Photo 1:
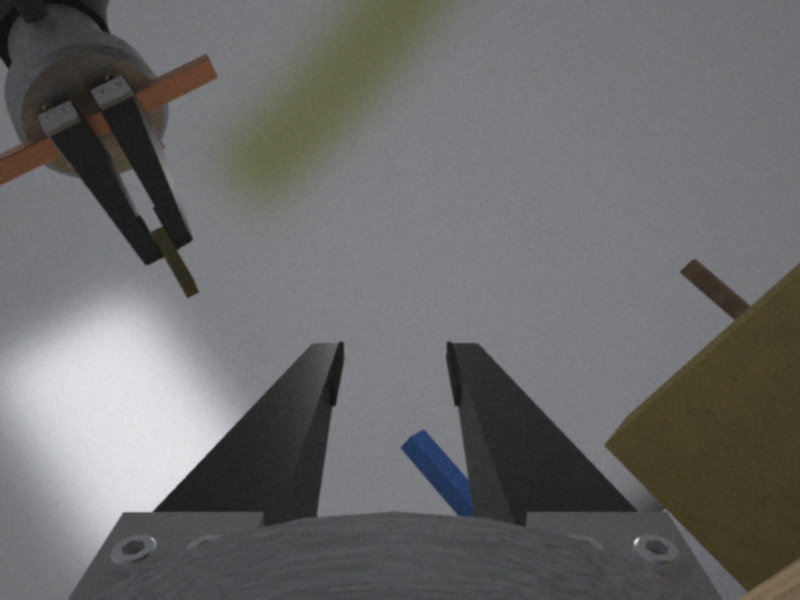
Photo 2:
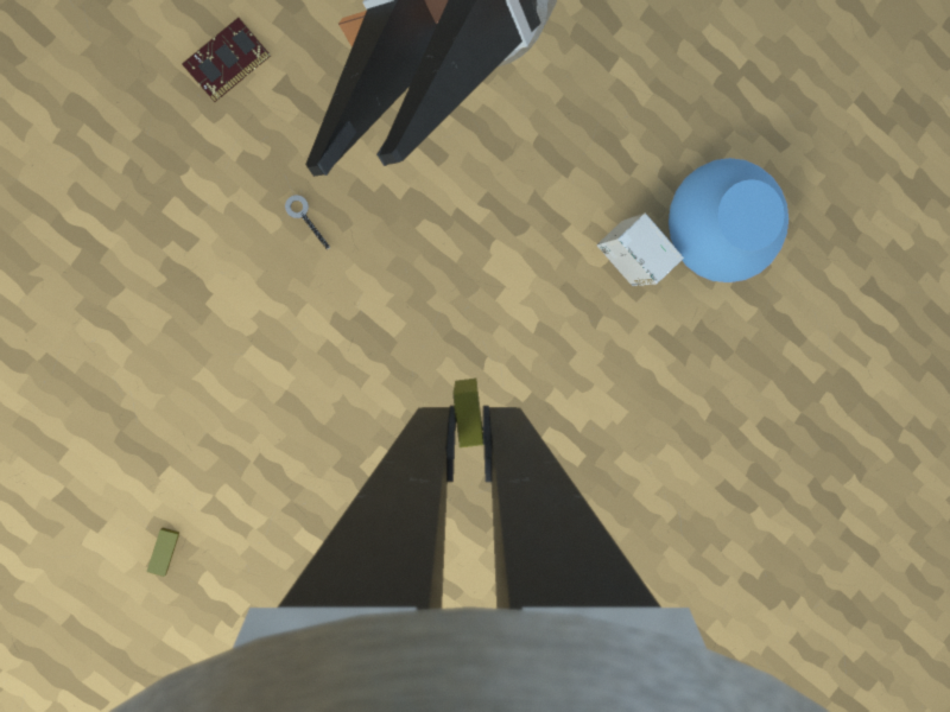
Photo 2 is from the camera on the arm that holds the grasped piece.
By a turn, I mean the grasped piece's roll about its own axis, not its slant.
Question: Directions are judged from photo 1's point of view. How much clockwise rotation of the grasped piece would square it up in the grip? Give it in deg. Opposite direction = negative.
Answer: -7

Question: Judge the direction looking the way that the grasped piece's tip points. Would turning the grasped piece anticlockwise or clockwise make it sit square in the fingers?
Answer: clockwise
